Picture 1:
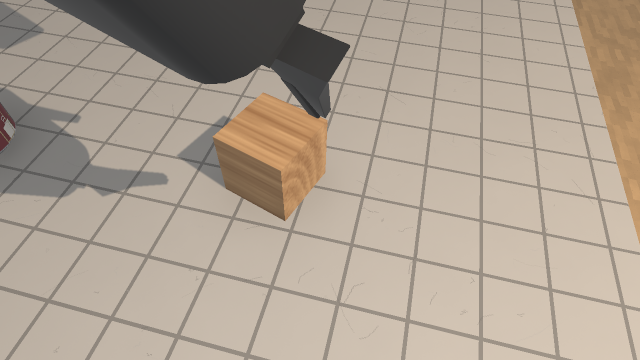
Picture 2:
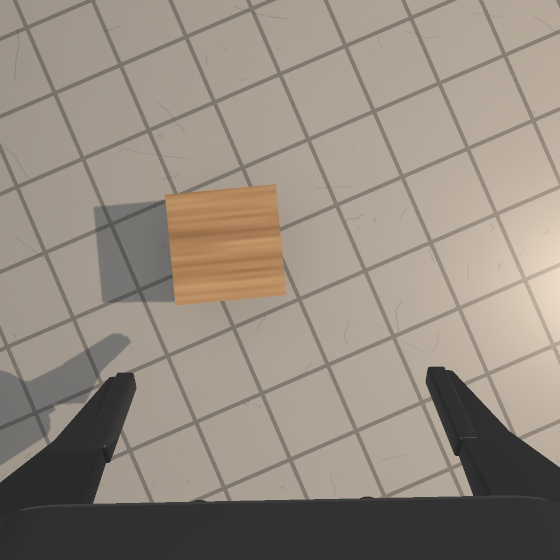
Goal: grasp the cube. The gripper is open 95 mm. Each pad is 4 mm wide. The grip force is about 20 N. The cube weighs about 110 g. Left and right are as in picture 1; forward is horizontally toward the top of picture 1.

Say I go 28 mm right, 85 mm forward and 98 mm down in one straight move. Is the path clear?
Yes
